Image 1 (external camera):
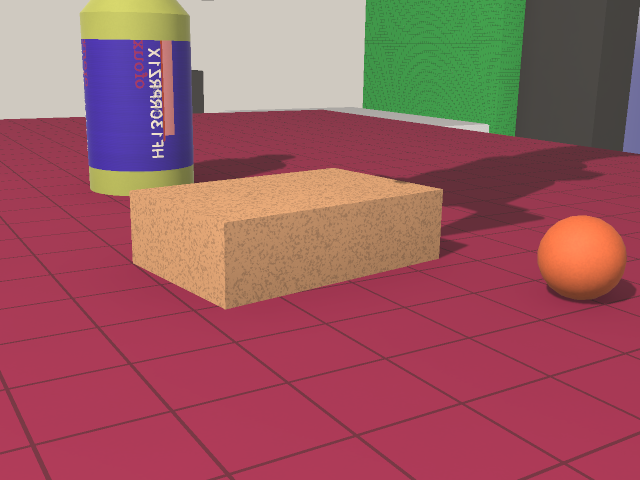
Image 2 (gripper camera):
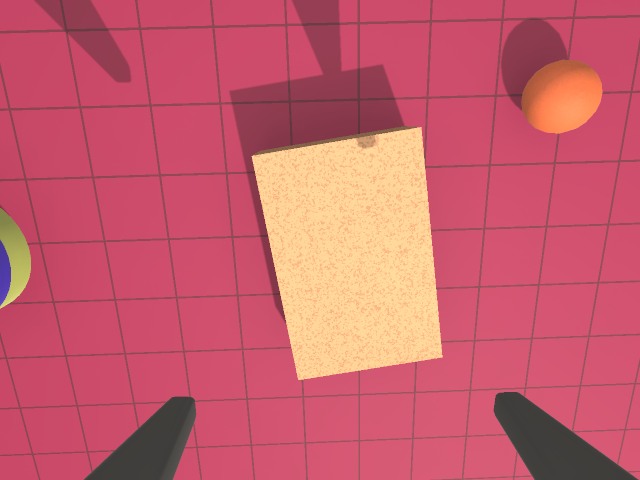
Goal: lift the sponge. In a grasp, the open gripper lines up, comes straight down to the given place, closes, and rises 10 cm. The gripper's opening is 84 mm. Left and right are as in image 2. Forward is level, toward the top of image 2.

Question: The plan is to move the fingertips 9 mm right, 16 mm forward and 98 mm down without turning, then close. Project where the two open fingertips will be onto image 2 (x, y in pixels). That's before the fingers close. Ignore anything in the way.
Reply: (262, 247) and (430, 246)

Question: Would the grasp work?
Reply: Yes

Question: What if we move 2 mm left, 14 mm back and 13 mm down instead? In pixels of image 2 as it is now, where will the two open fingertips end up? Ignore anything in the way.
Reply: (204, 417) and (466, 413)

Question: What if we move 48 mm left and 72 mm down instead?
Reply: (129, 300) and (319, 299)

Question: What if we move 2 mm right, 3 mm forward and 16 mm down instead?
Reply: (215, 366) and (479, 362)

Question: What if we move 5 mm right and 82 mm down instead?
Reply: (253, 290) and (431, 288)
